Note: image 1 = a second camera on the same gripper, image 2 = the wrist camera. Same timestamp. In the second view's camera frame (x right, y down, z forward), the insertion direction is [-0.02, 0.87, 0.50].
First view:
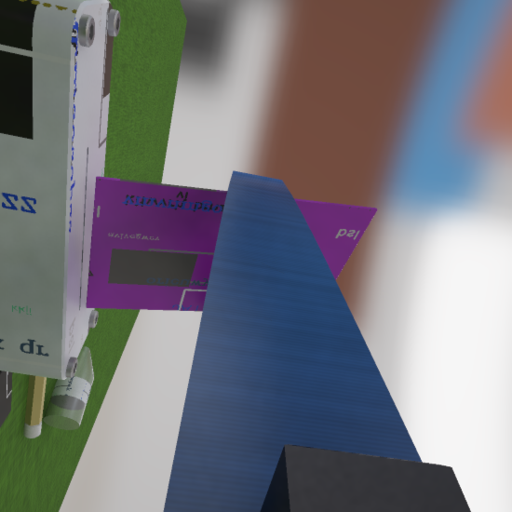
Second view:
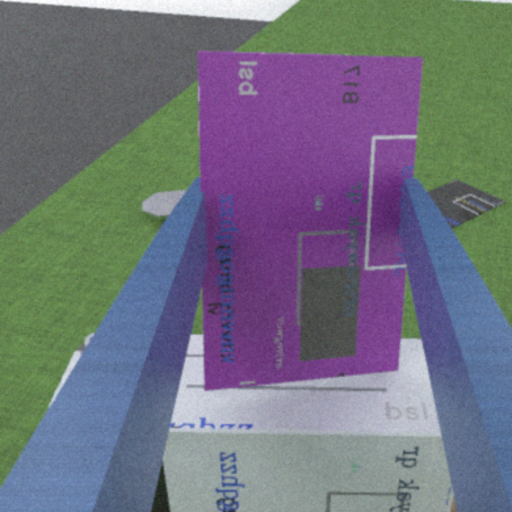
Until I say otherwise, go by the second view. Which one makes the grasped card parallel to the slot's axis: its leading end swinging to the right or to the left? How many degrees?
1° right

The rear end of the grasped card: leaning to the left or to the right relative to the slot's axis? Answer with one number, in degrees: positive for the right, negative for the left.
1

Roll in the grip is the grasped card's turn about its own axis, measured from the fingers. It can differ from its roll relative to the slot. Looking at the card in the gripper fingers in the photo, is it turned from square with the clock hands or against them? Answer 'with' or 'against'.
against

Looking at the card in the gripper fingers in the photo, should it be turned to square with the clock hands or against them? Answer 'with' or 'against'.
with

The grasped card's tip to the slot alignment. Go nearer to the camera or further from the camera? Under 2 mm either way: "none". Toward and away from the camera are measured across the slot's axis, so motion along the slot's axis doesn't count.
none

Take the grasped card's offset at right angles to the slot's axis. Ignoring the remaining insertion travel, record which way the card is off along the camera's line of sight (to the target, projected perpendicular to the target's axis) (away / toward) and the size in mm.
Away, 1.0 mm

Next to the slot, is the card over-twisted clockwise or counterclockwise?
counterclockwise

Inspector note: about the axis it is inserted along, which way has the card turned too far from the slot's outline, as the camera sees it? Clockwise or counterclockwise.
counterclockwise

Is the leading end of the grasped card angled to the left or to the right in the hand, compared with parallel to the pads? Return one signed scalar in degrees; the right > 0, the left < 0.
-1

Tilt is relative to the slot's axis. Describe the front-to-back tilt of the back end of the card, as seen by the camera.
Leaning away from the camera

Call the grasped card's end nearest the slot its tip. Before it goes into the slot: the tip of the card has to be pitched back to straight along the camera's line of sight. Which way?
Away from the lens

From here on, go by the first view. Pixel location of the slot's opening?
(83, 236)

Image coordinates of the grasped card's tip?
(90, 250)

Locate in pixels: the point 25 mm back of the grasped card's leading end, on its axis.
(173, 255)

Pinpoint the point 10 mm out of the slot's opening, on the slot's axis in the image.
(117, 242)

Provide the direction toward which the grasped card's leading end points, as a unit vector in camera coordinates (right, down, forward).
[-0.95, -0.06, -0.32]

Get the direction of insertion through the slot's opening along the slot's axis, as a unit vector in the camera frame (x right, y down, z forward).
[-0.98, -0.18, -0.11]

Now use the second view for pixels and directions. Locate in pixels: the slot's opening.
(286, 388)

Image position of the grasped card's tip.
(304, 380)

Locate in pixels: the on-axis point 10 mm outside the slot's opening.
(286, 360)

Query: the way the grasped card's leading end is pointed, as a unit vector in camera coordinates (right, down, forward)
[-0.03, 0.96, 0.28]

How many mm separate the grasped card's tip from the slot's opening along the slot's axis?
2.0 mm

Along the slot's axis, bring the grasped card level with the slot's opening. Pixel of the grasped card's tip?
(304, 385)

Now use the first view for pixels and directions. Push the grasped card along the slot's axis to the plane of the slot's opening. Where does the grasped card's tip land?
(83, 248)

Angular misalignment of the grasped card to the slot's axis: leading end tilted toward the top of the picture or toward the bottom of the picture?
down

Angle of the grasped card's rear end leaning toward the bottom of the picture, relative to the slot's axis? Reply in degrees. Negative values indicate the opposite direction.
-6
